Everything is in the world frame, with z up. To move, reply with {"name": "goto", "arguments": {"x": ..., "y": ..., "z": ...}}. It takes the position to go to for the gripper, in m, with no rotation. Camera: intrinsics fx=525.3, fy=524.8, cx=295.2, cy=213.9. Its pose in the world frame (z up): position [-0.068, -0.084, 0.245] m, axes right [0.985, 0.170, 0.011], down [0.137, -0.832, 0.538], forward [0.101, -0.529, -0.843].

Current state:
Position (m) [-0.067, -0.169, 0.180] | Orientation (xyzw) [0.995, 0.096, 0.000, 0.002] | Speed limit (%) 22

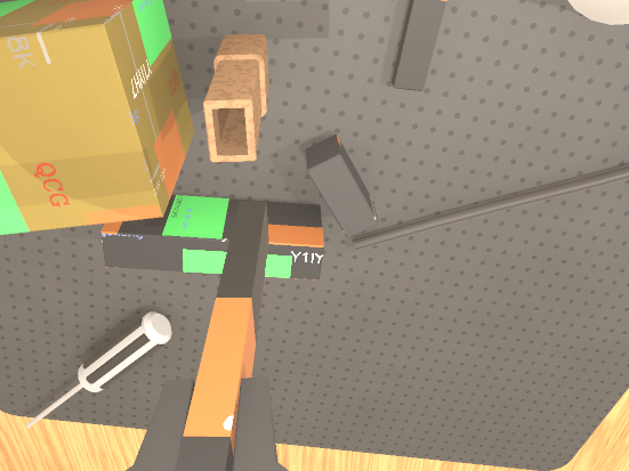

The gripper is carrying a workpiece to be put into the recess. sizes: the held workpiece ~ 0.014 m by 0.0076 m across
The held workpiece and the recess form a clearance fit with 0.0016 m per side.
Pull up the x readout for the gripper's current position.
-0.067 m

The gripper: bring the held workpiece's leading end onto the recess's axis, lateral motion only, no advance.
{"name": "goto", "arguments": {"x": -0.078, "y": -0.162, "z": 0.180}}
